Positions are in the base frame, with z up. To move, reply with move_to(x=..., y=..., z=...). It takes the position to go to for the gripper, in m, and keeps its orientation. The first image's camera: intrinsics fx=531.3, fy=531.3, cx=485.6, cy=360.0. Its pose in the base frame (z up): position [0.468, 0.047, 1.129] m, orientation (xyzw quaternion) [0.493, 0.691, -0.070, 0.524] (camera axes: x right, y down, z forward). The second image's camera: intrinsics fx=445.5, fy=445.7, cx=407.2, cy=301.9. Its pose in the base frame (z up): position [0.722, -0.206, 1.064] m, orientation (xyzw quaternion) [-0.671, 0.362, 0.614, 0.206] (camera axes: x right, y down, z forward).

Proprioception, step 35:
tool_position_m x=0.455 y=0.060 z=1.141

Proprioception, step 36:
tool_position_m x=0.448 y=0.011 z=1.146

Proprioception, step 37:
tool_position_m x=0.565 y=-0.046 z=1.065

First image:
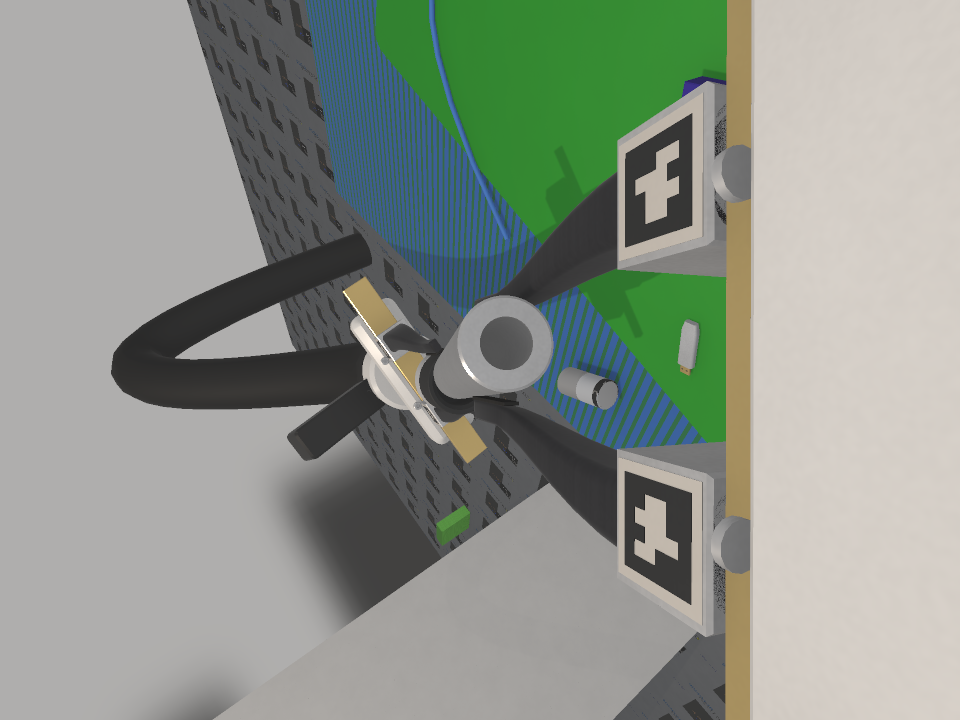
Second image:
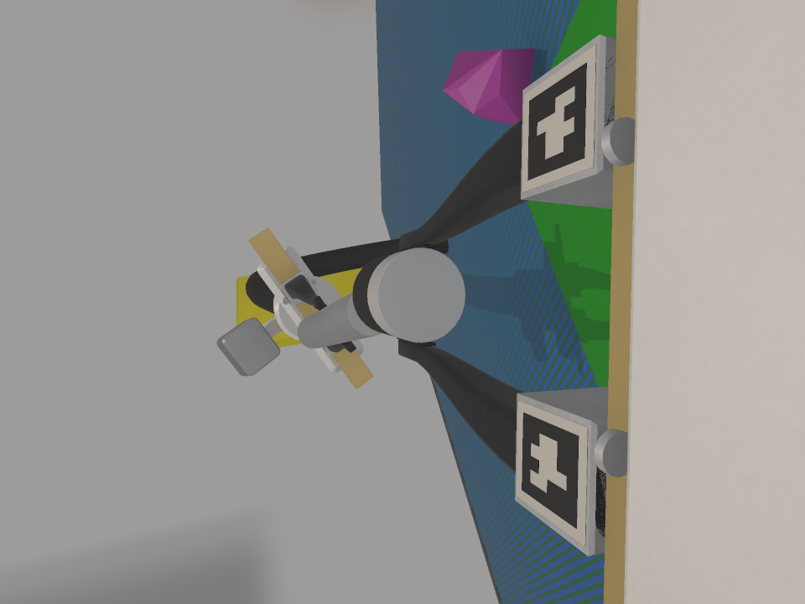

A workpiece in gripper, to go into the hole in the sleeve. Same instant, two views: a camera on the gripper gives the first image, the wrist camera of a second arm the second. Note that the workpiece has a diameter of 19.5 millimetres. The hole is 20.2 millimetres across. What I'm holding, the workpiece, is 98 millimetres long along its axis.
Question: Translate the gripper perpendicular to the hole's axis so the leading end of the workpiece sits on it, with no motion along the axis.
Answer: move_to(x=0.569, y=-0.042, z=1.062)

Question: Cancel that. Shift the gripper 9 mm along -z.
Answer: move_to(x=0.565, y=-0.046, z=1.056)
